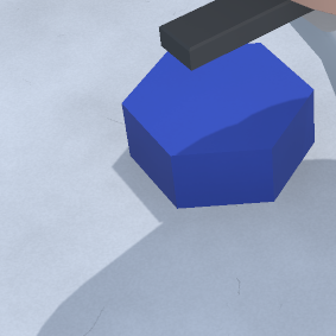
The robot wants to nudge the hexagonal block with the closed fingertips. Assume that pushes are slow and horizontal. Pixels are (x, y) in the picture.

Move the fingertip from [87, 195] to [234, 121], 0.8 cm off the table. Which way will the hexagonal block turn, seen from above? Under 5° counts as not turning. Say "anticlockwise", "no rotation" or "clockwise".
no rotation
